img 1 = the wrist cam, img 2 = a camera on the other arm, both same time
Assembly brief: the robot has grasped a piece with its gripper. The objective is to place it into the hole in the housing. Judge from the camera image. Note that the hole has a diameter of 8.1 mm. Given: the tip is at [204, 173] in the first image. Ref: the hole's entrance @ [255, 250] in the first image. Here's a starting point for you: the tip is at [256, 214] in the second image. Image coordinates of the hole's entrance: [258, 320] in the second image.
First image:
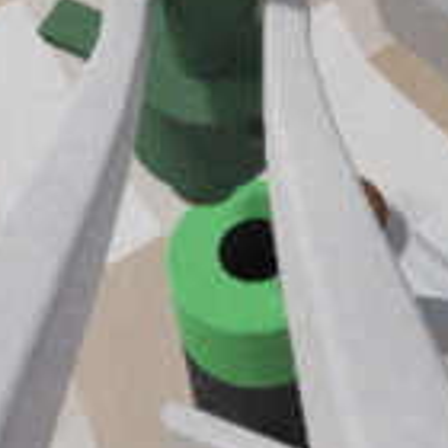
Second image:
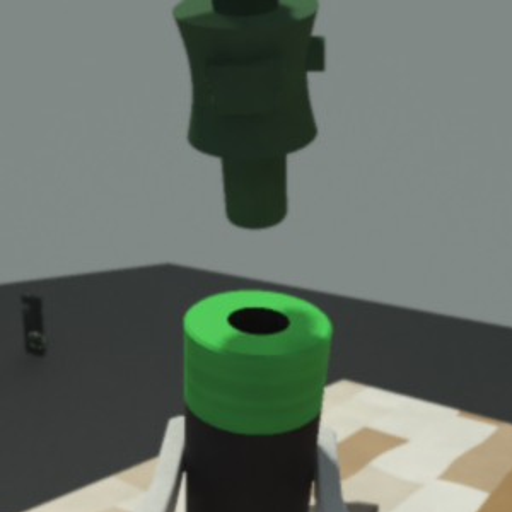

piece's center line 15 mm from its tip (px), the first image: [207, 95]
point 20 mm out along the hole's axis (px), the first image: [240, 129]
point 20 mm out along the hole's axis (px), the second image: [268, 159]
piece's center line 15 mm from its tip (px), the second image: [249, 87]
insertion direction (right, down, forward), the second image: [-0.07, 0.83, 0.55]
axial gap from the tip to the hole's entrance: 12 mm
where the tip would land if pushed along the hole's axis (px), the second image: [251, 305]
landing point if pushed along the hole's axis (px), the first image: [215, 244]
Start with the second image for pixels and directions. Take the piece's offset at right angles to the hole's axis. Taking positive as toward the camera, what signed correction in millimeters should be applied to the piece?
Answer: +4 mm
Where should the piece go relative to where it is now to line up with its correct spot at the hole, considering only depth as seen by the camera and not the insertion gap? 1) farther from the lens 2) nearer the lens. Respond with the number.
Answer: 2
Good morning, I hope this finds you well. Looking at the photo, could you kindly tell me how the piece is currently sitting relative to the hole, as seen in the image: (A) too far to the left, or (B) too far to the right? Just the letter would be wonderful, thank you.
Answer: A
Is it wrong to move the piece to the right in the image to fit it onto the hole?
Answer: No
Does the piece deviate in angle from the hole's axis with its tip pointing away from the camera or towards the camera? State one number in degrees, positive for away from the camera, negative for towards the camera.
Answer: 10
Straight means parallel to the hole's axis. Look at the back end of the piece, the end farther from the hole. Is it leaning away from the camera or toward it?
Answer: Toward it
